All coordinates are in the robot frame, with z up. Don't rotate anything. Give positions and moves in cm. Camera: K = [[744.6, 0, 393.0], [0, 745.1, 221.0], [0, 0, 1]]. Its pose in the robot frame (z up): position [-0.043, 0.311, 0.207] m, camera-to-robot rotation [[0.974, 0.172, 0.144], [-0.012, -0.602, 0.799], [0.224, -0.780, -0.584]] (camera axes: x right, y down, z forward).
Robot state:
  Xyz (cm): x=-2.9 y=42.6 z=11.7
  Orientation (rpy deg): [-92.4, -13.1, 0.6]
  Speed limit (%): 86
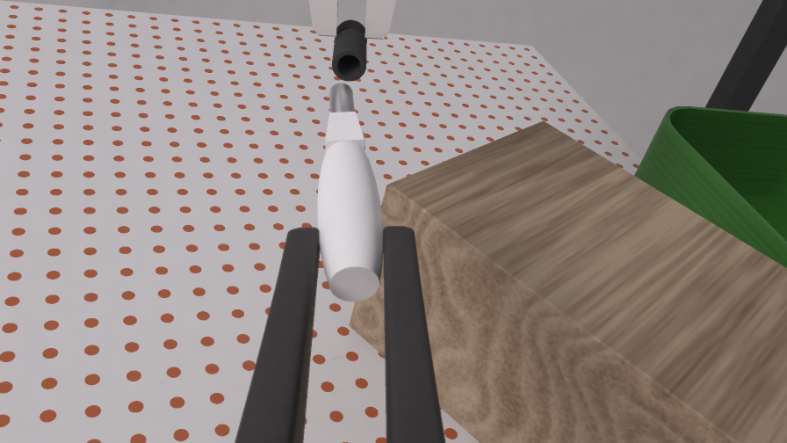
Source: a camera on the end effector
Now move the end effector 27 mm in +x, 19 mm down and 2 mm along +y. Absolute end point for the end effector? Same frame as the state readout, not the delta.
x=-0.2 y=42.8 z=9.8

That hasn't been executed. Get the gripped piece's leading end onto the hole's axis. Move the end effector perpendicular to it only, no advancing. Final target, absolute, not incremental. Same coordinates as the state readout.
x=-2.8 y=42.6 z=11.9
